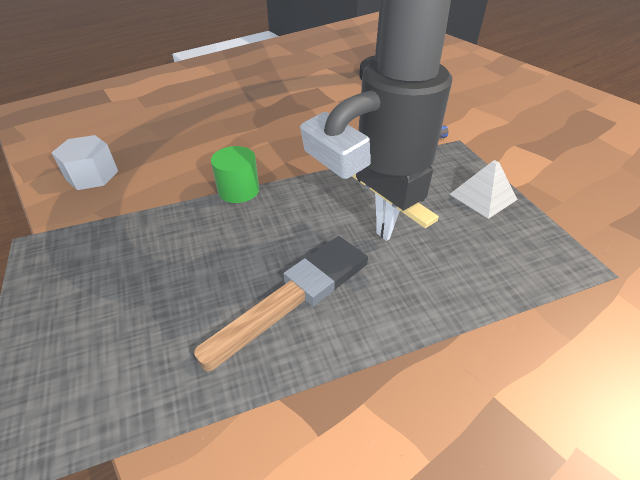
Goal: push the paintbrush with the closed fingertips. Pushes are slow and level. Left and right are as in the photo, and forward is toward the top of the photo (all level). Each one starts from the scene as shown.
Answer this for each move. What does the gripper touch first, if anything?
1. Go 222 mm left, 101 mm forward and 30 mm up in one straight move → The plastic cylinder
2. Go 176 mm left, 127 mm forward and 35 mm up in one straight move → The plastic cylinder
